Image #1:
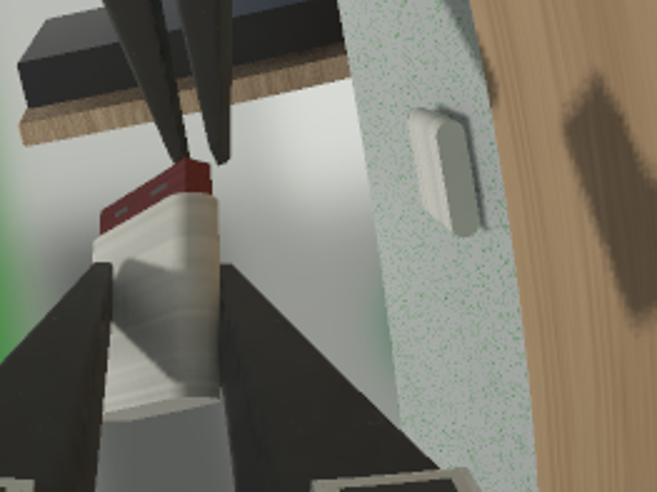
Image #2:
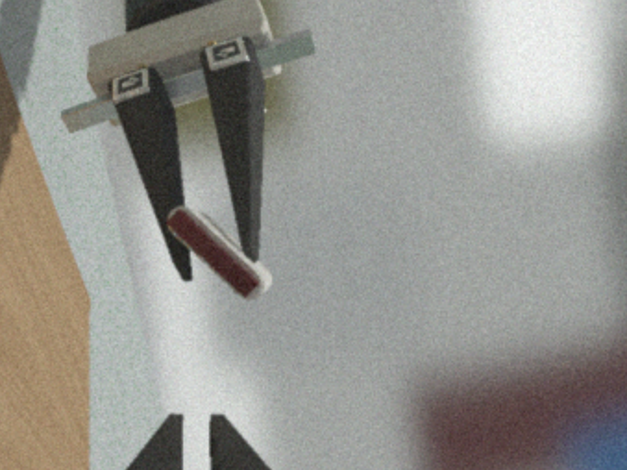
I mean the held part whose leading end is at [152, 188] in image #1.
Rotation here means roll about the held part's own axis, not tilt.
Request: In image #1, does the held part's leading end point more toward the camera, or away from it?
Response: Away
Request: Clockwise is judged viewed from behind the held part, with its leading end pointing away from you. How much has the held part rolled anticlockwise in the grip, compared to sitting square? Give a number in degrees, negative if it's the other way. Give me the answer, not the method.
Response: -31
